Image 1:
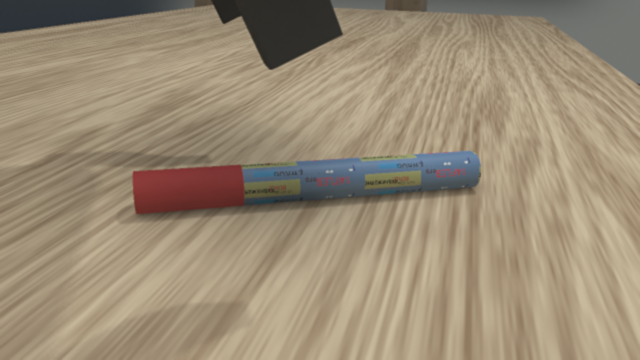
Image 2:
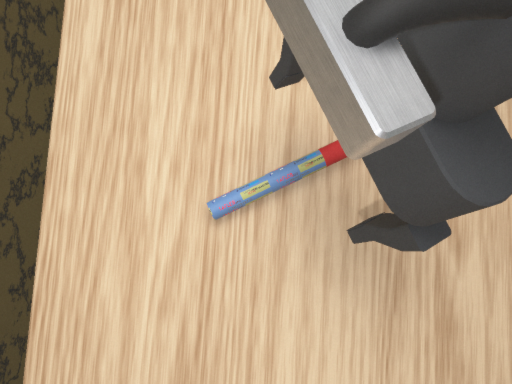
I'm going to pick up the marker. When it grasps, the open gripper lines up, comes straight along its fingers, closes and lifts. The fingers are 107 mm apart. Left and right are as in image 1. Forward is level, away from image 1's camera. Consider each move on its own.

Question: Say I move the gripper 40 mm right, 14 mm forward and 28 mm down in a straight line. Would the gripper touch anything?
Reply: No.

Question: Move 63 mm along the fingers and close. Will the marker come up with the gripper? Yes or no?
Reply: Yes

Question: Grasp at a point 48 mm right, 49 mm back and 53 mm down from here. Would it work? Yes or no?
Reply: No

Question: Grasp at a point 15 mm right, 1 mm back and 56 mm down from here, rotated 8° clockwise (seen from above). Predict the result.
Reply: It's held firmly, and lifts cleanly.

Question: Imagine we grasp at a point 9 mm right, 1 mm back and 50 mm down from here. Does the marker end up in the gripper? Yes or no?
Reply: No

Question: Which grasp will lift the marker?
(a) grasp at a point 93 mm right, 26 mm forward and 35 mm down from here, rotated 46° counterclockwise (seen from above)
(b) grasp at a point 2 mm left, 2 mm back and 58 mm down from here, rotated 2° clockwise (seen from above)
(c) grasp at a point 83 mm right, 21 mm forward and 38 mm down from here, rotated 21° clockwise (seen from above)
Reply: (b)

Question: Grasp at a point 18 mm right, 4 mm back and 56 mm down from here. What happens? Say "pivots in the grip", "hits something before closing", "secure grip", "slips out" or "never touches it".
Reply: secure grip

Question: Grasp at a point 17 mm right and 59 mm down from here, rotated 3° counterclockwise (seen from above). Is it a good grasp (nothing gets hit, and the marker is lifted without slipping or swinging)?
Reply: Yes.

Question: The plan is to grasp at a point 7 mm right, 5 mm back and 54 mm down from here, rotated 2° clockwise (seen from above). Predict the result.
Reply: It's held firmly, and lifts cleanly.

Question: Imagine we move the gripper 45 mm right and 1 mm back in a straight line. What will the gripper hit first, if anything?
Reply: Nothing

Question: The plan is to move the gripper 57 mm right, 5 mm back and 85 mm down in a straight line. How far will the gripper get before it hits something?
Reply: About 78 mm
